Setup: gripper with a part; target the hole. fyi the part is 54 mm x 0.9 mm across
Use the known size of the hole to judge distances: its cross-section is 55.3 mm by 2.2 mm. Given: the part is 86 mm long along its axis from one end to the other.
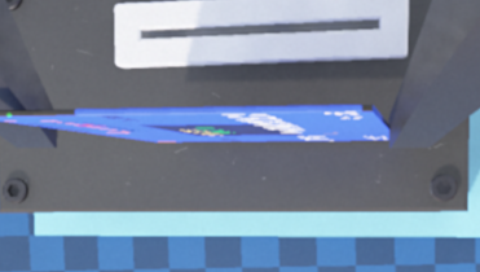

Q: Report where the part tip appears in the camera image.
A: (274, 138)
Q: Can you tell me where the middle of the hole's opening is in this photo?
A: (256, 29)
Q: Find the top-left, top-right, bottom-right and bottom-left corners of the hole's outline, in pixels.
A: (140, 29), (378, 18), (378, 28), (140, 38)
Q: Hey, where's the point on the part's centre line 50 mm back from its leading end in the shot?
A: (224, 126)
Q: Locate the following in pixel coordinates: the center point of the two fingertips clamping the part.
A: (223, 134)
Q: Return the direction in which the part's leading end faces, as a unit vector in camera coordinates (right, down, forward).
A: [0.21, -0.09, 0.97]
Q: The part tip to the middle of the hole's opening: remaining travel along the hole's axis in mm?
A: Can't tell exactly when looking along the axis: about 0 to 23 mm. A side view would help.
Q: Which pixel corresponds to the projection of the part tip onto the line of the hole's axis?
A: (250, 24)
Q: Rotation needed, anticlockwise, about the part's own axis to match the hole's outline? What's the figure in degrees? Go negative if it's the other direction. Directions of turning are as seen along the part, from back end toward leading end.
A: 1
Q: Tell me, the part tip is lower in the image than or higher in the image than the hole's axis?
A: lower
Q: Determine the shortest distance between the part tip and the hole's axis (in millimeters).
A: 26 mm
